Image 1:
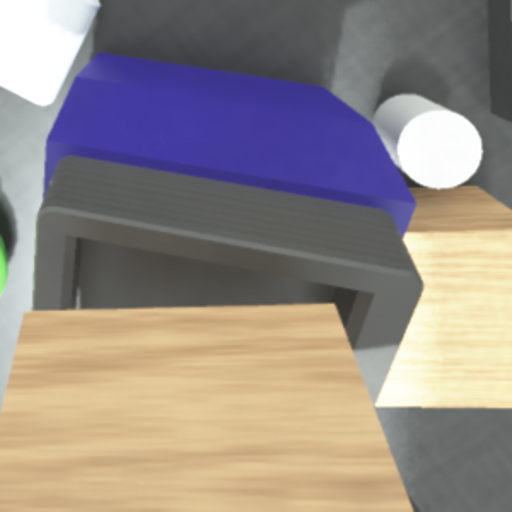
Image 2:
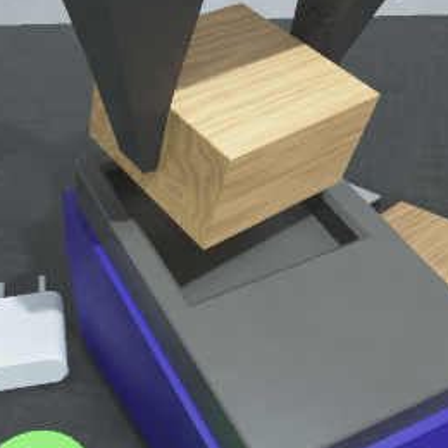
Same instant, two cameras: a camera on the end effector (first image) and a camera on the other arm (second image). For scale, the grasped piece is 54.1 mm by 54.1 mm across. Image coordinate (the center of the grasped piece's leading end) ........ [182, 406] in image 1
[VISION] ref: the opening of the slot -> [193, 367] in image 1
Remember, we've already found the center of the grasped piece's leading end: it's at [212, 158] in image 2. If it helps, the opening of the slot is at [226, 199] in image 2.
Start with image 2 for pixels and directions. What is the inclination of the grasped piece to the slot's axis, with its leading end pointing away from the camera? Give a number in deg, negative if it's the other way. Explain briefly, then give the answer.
Leading end at [212, 158]
30 mm back along its center line: [235, 75]
If it were straight, that would be at [225, 77]
The difference has a component of 4.0 px away from the camera
At about 2.22 px/mm, that's 4.0 / 2.22 = 1.8 mm
Its tail end leans asin(1.8 / 30) = 3° that way, so its leading end points toward the camera
Answer: -3
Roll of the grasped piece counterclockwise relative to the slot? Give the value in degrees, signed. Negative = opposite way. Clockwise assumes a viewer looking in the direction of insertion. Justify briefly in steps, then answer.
Across its leading end, its midline runs from [157, 110] to [275, 214]
Matched to the slot, that would run from [170, 107] to [262, 219]
So it's rolled about 10° counterclockwise
Answer: 10
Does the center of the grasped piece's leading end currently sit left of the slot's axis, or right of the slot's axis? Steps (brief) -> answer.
Leading end at [212, 158], slot at [226, 199]
Gap along the axis ≈ 12.8 mm
Pushed straight in, it lands at [207, 188]
Its miss has a component of 20.6 px left
Scale that way ≈ 3.23 px/mm
Offset = 20.6 / 3.23 = 6.4 mm
Answer: left
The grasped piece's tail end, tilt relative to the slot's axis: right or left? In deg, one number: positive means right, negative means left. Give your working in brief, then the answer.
Leading end at [212, 158]
30 mm back along its center line: [235, 75]
If it were straight, that would be at [225, 77]
The difference has a component of 9.3 px right
At about 3.74 px/mm, that's 9.3 / 3.74 = 2.5 mm
Its tail end leans asin(2.5 / 30) = 5° that way, so its leading end points left
Answer: 5
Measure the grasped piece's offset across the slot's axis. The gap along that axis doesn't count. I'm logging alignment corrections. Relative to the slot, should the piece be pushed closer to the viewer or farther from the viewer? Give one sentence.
It should be pushed closer to the viewer.
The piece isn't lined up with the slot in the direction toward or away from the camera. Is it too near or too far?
Too far
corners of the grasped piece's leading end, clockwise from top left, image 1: [24, 309], [333, 302], [318, 489], [62, 489]
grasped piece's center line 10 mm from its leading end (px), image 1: [186, 468]
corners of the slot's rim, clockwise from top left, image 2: [104, 167], [254, 120], [361, 234], [191, 300]
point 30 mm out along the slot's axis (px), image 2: [241, 125]
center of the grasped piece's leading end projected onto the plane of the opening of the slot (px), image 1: [184, 343]
